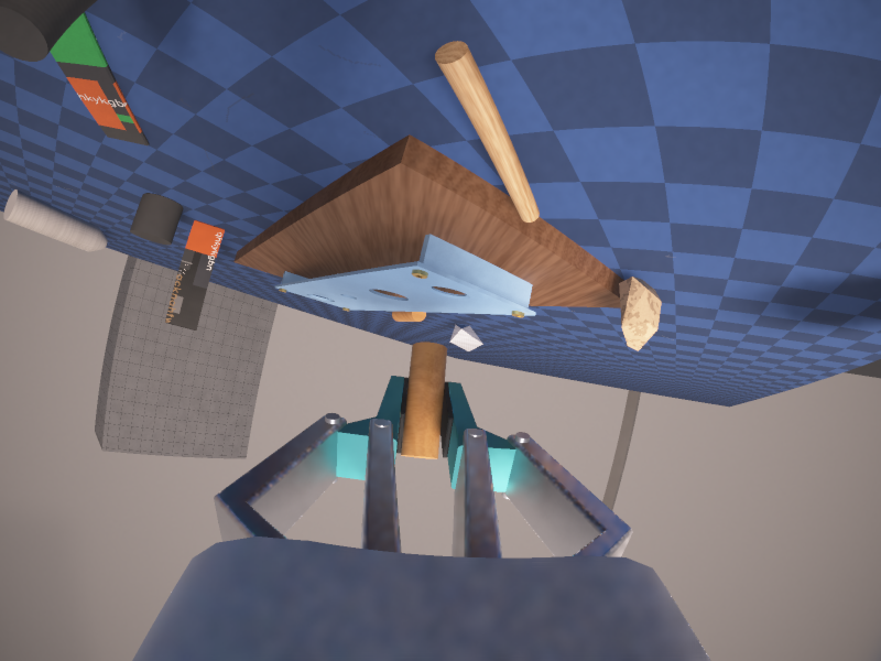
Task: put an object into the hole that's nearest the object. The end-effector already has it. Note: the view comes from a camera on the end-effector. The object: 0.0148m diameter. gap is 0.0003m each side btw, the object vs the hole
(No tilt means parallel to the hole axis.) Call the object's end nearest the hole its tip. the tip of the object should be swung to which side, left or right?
right
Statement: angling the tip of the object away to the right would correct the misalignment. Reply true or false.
true
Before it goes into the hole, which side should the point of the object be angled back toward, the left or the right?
It should be angled back toward the right.
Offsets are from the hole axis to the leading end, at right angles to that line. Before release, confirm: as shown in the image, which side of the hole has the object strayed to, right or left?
Left
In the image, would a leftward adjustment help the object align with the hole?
No
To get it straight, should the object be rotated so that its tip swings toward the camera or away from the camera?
Toward the camera
